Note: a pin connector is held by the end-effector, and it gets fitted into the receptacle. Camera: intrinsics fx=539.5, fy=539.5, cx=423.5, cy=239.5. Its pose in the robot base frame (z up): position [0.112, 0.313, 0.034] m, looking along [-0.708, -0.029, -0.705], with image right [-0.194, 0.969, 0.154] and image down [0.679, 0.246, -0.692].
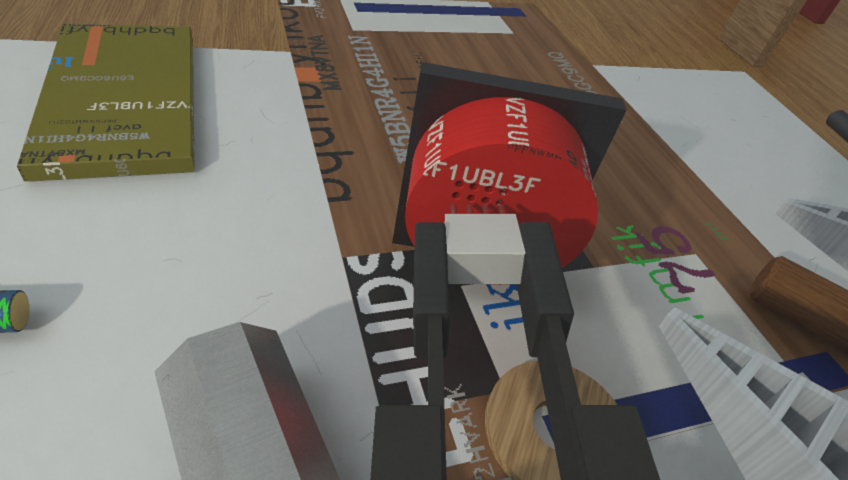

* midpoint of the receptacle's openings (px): [480, 194]
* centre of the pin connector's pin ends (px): [476, 213]
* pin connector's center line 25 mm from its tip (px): [483, 260]
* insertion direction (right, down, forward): [0.07, -0.70, 0.71]
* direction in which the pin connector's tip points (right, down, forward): [0.00, -0.58, 0.81]
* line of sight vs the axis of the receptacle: 40°

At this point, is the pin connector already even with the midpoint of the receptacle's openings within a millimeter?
no
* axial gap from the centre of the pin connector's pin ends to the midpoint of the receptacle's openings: 11.2 mm
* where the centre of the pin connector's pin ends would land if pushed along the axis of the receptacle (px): [476, 191]
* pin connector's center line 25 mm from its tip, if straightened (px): [476, 271]

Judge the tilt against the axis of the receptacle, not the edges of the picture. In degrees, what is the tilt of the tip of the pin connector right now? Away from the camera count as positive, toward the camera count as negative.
+9°

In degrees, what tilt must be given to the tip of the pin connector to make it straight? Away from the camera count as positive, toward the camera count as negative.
-9°

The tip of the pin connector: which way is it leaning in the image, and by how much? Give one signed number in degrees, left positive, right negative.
5°

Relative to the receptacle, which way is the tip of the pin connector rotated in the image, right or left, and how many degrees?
Left, 5 degrees

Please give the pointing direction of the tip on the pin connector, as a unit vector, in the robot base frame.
[-0.97, -0.17, -0.17]

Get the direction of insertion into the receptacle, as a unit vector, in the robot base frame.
[-0.99, -0.12, 0.00]

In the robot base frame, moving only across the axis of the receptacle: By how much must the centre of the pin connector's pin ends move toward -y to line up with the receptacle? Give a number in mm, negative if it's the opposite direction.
-1.3

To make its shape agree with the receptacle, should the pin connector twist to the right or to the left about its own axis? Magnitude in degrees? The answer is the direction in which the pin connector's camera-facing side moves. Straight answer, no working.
right, 9°

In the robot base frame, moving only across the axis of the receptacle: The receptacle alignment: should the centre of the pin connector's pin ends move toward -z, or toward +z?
-z

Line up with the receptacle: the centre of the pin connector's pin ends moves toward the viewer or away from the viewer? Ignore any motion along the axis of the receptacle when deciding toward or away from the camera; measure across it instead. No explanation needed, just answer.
away
